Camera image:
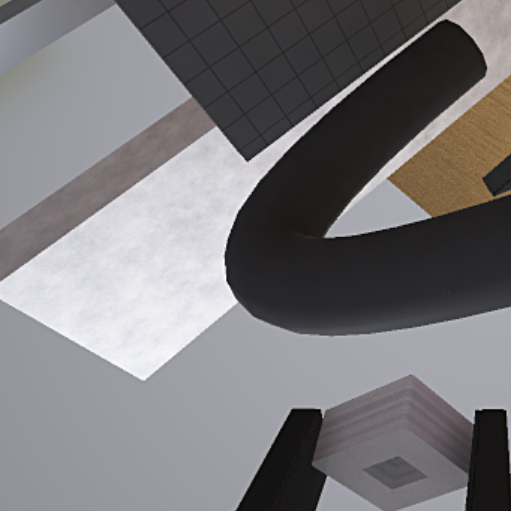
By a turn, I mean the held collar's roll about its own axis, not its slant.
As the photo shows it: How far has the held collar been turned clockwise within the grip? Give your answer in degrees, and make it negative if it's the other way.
-32
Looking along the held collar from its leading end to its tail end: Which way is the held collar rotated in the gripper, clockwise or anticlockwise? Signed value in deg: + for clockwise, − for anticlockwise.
32
